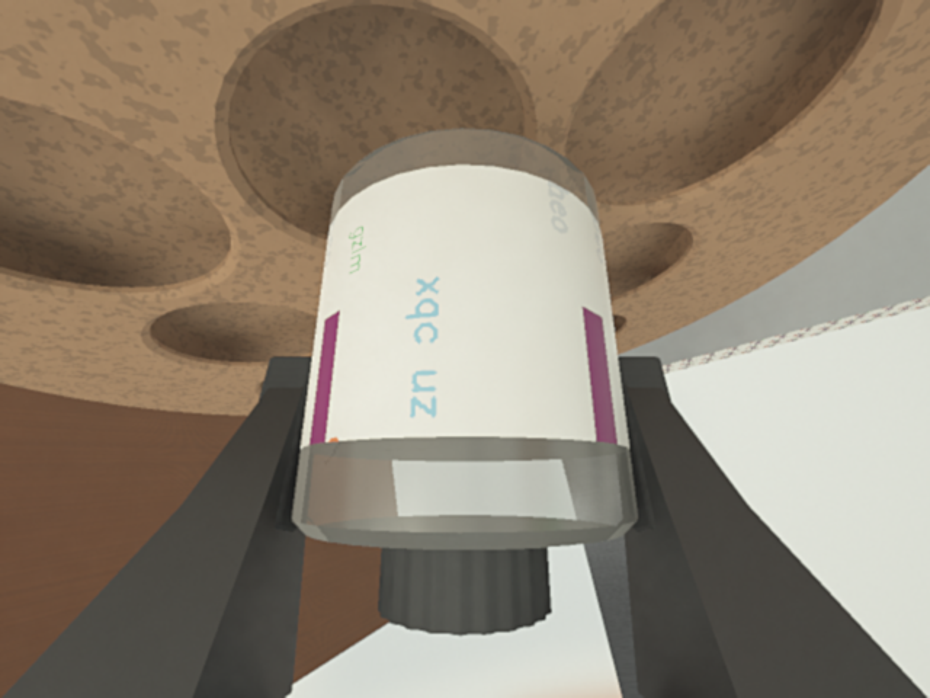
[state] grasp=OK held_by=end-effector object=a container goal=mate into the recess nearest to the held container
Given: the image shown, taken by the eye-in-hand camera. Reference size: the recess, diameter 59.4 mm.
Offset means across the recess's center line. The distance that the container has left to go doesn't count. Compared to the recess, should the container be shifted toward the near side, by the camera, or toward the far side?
Toward the near side, 9 mm.
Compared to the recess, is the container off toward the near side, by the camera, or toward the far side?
Toward the far side, 9 mm.
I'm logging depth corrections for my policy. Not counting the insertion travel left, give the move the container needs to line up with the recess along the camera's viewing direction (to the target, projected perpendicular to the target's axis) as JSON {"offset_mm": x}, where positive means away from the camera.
{"offset_mm": -9}
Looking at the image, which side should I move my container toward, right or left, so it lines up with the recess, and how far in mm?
Left, 14 mm
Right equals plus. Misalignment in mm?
14 mm
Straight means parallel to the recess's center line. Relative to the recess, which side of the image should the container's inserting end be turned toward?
Left
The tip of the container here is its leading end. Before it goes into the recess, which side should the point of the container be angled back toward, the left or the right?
It should be angled back toward the left.
